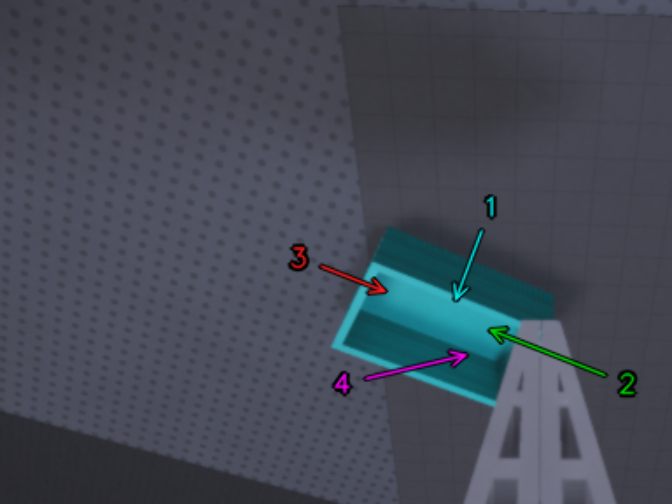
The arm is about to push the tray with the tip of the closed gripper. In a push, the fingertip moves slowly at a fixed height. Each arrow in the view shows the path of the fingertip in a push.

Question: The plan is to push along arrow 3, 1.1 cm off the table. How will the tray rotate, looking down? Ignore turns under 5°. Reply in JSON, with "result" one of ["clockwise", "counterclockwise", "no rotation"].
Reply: {"result": "no rotation"}
